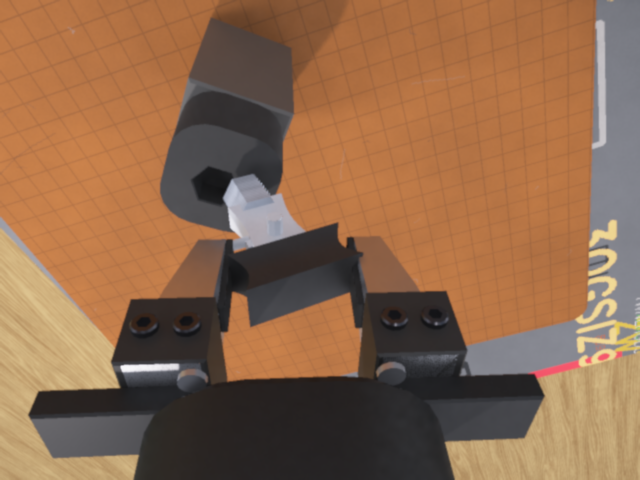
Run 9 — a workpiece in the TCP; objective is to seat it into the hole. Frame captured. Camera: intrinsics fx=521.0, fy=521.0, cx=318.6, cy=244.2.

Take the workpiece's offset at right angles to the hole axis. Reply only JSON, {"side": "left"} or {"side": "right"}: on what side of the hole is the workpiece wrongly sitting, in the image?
{"side": "right"}

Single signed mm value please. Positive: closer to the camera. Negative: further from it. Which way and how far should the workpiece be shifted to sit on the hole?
-2.6

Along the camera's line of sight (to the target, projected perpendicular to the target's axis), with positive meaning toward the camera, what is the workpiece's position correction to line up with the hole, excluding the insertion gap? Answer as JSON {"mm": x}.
{"mm": -2.6}

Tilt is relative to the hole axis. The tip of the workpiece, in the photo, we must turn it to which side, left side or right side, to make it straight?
right

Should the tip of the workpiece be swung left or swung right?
It should be swung right.

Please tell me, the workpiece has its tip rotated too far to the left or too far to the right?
Too far to the left.

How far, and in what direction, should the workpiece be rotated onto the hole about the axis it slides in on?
21 degrees clockwise

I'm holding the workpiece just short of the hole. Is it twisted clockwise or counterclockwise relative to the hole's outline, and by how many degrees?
Counterclockwise, 21 degrees.

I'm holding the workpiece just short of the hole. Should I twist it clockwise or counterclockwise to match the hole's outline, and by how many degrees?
Clockwise, 21 degrees.
